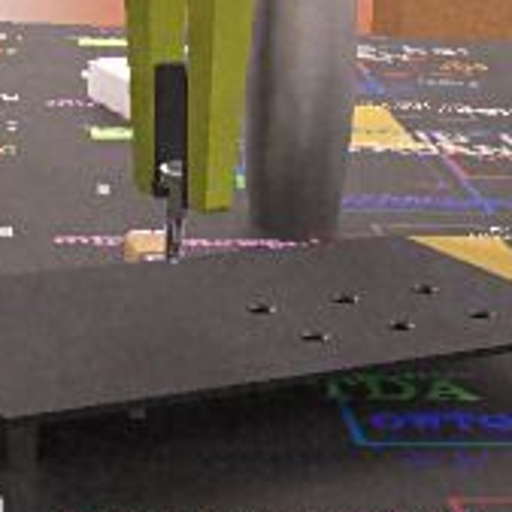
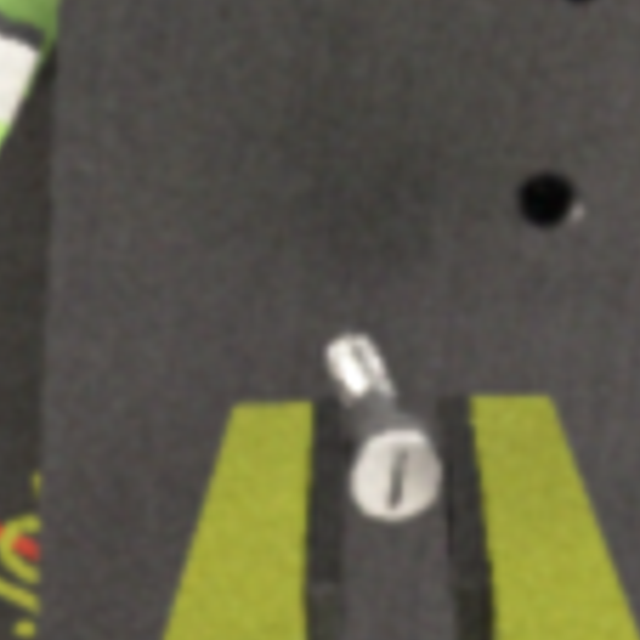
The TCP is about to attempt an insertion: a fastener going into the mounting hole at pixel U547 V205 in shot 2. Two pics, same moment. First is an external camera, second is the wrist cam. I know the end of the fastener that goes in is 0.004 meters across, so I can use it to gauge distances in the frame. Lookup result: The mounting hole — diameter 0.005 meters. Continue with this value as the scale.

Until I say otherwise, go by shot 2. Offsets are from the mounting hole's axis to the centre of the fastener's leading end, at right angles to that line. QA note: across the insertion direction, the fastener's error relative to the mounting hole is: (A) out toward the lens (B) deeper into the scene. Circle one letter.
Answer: B

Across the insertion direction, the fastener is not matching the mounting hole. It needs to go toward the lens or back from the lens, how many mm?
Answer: Toward the lens, 8.5 mm.

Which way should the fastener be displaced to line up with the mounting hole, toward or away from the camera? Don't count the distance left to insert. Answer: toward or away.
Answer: toward

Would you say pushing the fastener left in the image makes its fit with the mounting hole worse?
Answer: Yes

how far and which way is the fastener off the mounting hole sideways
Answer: 17.8 mm left

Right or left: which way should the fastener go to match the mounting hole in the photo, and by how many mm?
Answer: Right, 17.8 mm

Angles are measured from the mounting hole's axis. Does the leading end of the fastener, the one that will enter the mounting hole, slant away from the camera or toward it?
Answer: toward

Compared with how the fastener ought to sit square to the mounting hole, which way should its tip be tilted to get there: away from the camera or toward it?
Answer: Away from the camera

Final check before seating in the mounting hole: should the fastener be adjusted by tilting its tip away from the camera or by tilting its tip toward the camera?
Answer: It should be adjusted by tilting its tip 3° away from the camera.

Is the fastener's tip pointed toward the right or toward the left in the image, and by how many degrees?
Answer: Toward the left, 10°

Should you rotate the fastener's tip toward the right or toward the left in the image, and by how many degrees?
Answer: Toward the right, 10°
